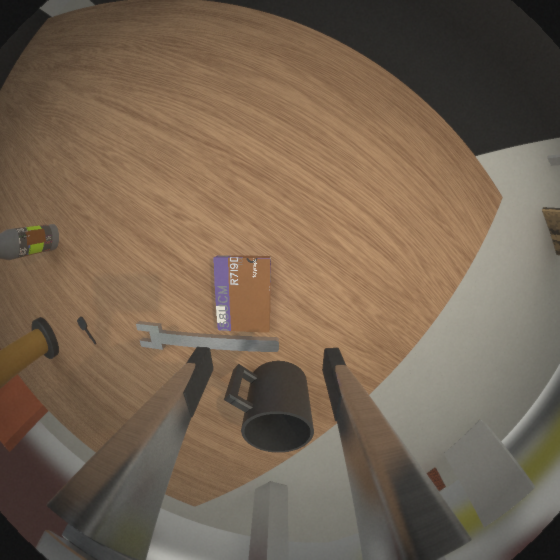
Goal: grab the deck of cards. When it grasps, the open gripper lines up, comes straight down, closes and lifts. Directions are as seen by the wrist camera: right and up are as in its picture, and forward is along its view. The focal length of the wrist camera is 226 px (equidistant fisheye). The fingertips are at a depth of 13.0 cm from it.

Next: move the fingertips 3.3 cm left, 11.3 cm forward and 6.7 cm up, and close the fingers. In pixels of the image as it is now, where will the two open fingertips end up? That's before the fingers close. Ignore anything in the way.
[212, 263] and [273, 262]

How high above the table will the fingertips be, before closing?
0.3 cm

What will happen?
It's held firmly, and lifts cleanly.

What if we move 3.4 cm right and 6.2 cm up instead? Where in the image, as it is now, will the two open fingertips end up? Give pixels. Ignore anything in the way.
[265, 258] and [377, 258]

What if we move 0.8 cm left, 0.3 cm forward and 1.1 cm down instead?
[202, 371] and [308, 374]
